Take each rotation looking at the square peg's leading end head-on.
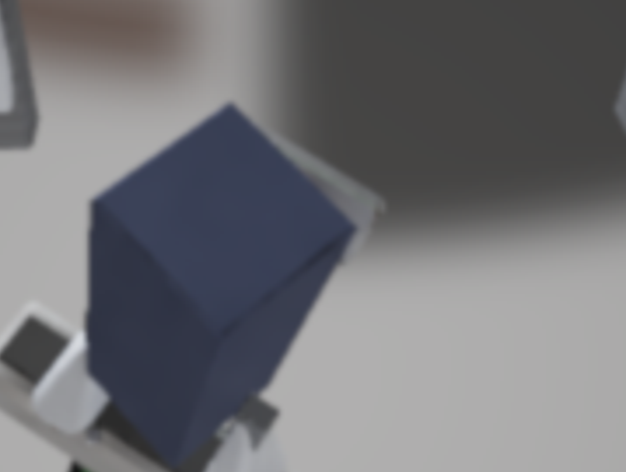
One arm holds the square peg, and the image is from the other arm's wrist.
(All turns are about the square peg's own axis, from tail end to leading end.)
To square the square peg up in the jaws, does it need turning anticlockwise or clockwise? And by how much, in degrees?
anticlockwise, 15°
